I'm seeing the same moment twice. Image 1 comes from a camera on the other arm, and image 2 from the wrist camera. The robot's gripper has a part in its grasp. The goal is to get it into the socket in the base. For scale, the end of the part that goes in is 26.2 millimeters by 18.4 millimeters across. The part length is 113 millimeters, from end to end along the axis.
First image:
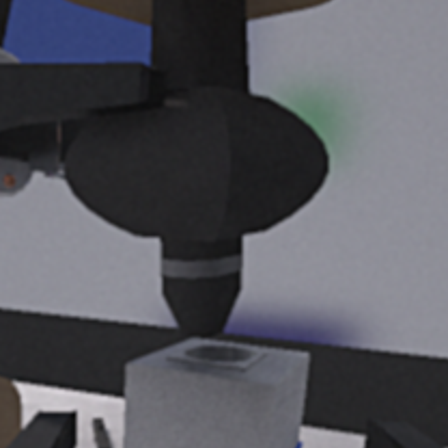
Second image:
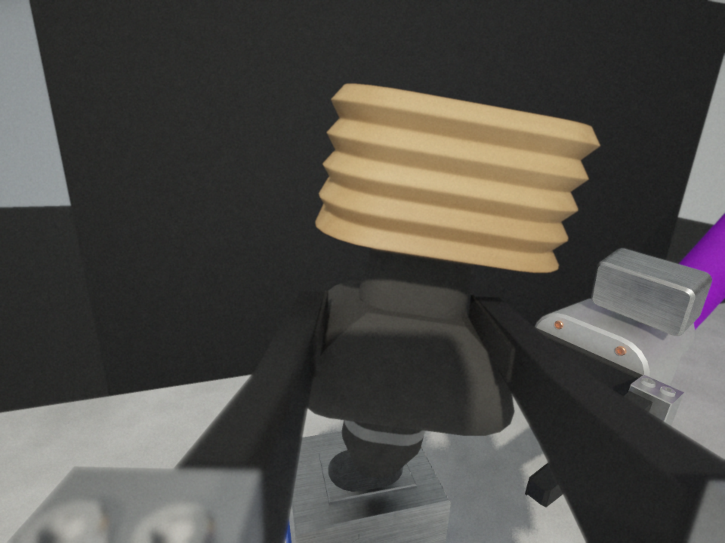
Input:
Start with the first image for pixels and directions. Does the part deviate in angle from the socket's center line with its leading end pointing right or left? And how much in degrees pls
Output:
right, 4°
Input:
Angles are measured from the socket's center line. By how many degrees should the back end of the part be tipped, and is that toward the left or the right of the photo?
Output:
4°, toward the right.
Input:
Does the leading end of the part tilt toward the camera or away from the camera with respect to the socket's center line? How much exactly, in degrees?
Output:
away, 6°
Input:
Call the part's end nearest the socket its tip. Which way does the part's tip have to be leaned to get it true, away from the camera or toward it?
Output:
Toward
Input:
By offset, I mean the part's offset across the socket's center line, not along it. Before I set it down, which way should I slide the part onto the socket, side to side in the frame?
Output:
Right
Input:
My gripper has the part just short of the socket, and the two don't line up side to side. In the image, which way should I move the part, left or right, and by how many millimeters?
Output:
Right, 6 mm
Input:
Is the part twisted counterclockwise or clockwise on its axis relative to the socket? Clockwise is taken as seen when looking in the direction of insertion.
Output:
clockwise
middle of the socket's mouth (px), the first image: (220, 352)
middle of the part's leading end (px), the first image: (202, 332)
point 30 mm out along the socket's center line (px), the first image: (229, 247)
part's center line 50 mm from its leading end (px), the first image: (201, 145)
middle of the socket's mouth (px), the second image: (365, 467)
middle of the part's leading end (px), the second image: (375, 465)
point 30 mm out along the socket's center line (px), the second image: (368, 395)
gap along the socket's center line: 6 mm
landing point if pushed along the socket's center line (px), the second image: (374, 478)
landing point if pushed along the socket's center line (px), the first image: (201, 351)
